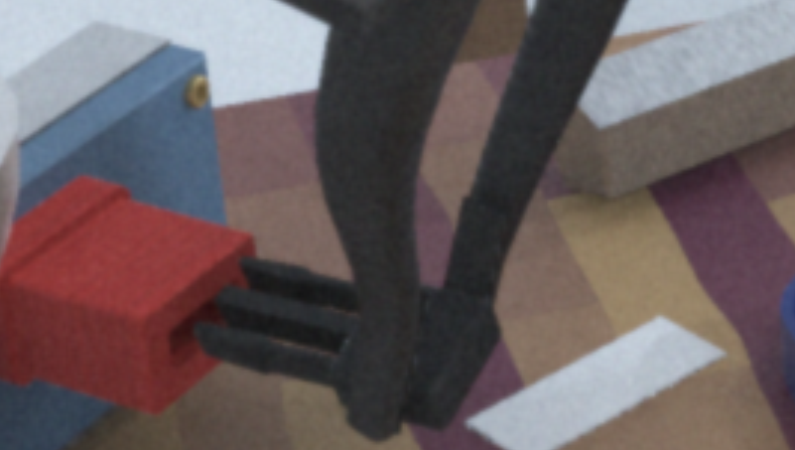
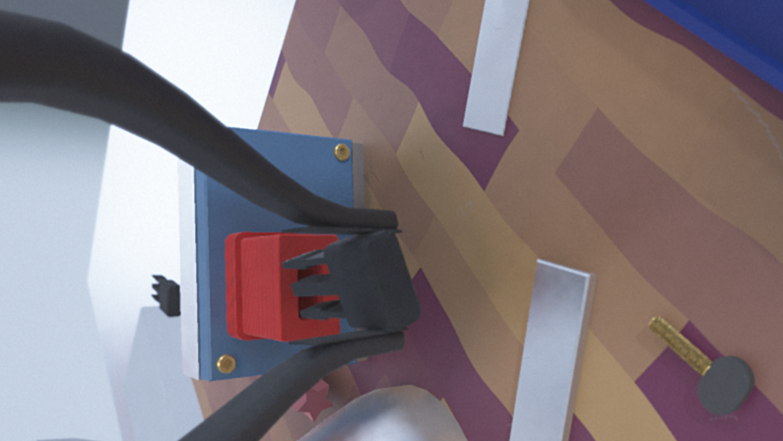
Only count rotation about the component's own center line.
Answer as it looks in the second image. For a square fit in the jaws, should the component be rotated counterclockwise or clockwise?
Clockwise
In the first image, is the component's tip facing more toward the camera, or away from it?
Away
